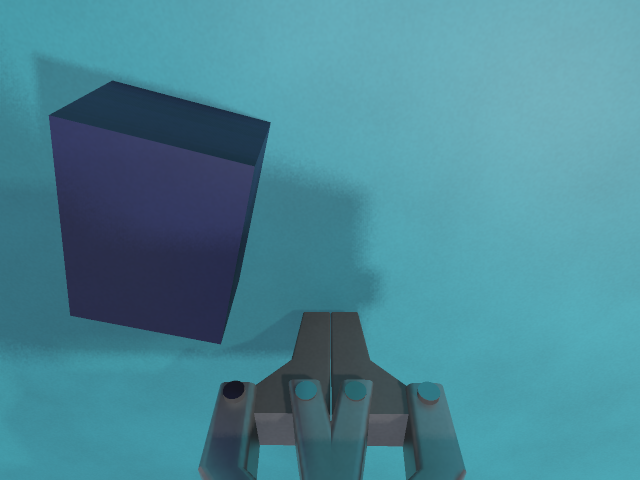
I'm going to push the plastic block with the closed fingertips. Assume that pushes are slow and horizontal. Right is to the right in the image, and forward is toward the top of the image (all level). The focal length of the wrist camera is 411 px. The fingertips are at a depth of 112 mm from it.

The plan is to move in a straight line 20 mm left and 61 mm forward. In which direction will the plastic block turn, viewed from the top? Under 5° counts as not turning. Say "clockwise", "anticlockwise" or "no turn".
anticlockwise

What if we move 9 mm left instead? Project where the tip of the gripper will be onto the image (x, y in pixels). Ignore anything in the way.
(297, 327)

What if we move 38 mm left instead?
(190, 326)

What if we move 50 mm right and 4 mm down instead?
(510, 320)
